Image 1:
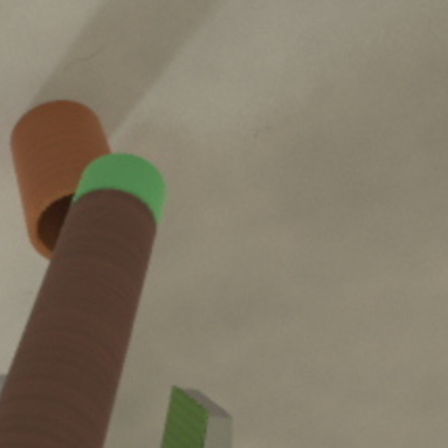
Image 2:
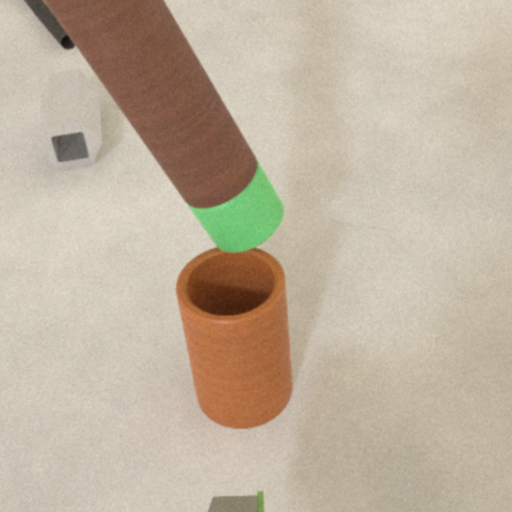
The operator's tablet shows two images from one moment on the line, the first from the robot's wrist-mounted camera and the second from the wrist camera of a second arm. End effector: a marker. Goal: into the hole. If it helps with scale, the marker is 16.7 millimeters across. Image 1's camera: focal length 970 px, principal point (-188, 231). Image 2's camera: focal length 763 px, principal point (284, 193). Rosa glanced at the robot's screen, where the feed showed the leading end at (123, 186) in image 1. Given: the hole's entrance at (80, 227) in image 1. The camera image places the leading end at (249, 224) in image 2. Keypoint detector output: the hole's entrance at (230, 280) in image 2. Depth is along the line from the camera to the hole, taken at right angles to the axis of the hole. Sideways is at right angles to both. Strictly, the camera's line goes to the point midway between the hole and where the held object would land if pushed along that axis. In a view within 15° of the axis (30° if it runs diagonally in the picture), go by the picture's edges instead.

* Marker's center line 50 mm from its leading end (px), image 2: (126, 32)
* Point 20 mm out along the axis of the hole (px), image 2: (220, 203)
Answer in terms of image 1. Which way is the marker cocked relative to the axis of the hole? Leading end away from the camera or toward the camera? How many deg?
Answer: Away, 9 deg
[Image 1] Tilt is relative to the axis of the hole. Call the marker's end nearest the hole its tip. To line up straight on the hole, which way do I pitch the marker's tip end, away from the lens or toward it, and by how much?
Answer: Toward the lens, 9°
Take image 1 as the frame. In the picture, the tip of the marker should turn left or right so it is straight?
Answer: left
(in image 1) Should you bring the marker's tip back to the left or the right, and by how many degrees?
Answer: The left, 19°
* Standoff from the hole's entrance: 3 mm
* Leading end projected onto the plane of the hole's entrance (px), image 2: (250, 234)
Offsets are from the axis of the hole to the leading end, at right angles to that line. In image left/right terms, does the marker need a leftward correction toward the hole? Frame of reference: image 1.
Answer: Yes
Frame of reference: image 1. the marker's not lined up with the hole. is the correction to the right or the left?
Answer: to the left
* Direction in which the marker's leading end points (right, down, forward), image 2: [0.39, 0.68, 0.62]
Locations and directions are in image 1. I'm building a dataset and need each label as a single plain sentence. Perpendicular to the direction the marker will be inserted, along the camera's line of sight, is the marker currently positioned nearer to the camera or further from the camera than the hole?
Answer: It is positioned nearer to the camera.
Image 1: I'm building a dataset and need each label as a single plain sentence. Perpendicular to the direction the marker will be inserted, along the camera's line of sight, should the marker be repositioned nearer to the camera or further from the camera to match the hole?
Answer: It should be repositioned further from the camera.
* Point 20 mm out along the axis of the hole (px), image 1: (97, 289)
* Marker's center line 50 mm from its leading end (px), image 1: (73, 345)
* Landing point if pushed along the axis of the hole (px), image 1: (120, 178)
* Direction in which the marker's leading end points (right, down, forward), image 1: [0.40, -0.56, 0.73]
